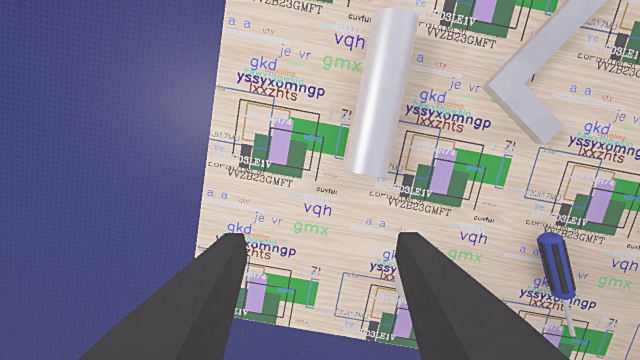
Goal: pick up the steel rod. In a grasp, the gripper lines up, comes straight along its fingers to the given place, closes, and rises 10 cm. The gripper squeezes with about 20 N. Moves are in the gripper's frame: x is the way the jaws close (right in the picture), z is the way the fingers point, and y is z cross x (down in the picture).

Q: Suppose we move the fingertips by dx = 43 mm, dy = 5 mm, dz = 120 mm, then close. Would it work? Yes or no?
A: No

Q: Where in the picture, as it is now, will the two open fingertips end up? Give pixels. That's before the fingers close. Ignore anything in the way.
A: [331, 150] and [410, 150]
